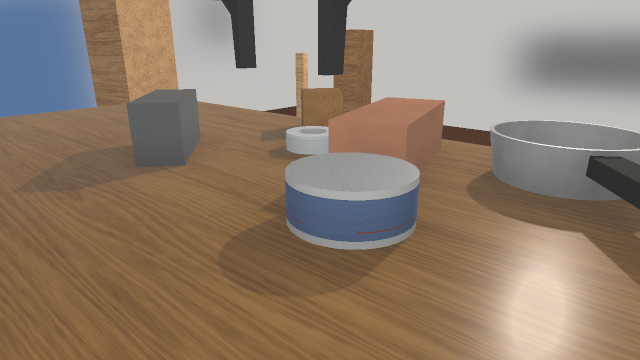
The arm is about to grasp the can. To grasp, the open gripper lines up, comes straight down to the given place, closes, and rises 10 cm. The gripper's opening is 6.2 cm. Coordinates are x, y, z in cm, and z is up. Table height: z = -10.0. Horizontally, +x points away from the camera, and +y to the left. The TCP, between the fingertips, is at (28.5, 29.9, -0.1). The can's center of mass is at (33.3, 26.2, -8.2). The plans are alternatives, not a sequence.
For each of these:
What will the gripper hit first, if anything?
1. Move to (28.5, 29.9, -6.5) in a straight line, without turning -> Nothing
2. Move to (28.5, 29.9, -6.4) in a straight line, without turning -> Nothing
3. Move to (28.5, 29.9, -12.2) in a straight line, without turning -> The table
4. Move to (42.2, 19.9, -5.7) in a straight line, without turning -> The block
